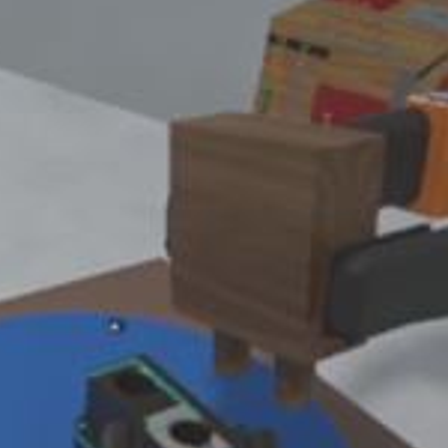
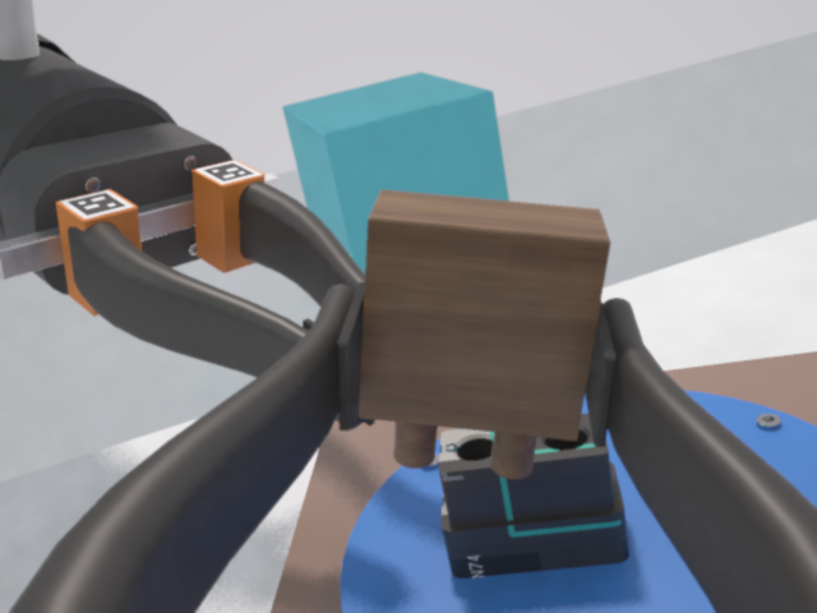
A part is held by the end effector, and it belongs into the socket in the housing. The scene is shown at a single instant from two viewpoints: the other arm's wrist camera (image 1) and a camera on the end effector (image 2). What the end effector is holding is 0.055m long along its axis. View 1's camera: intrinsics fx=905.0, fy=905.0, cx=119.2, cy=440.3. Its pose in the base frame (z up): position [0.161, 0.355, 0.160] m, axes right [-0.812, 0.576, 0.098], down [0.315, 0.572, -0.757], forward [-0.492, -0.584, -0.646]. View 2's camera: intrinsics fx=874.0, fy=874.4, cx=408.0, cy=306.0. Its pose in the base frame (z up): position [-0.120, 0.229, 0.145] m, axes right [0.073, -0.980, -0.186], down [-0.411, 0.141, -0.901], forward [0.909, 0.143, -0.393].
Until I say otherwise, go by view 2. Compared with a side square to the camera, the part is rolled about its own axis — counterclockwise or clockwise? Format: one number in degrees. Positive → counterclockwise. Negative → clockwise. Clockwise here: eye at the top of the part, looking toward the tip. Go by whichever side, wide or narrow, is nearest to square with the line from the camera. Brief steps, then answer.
Across its tip, its midline runs from (393, 456) to (531, 471)
Square to the camera, that would run from (394, 455) to (531, 471)
So it's rolled about 1° counterclockwise
Answer: 1

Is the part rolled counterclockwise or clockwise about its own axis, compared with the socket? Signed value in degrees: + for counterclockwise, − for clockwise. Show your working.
Across its tip, its midline runs from (393, 456) to (531, 471)
Matched to the socket, that would run from (393, 457) to (531, 470)
So it's rolled about 1° clockwise
Answer: -1

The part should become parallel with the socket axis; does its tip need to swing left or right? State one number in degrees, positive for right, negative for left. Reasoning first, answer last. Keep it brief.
Tip at (462, 463)
50 mm back along its center line: (486, 238)
If it were straight, that would be at (418, 240)
The difference has a component of 67.0 px right
At about 5.41 px/mm, that's 67.0 / 5.41 = 12.4 mm
Its top leans asin(12.4 / 50) = 14° that way, so its tip points left
Answer: 14

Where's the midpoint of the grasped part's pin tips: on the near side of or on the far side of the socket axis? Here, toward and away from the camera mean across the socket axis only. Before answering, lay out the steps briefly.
View 2: tip at (462, 463), socket at (520, 441)
View 1: tip at (261, 385), socket at (163, 405)
Let g be the gap along the axis, d the offset away from view 2's camera, and s the offset to the right in view 2
s ≈ -13.4 mm
In view 2 it looks -2.7 mm out along the axis: 0.84 g + 0.54 d + 0.02 s = -2.7
In view 1 it looks 7.9 mm out along the axis: 0.79 g - 0.45 d + 0.41 s = 7.9
Solving: g = 7.6 mm, d = -16.4 mm
Answer: Near side
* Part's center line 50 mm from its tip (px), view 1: (269, 154)
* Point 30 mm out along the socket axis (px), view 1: (182, 290)
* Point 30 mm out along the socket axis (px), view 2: (501, 324)
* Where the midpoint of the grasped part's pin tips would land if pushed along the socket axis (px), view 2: (468, 493)
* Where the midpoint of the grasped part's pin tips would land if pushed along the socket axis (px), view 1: (254, 411)
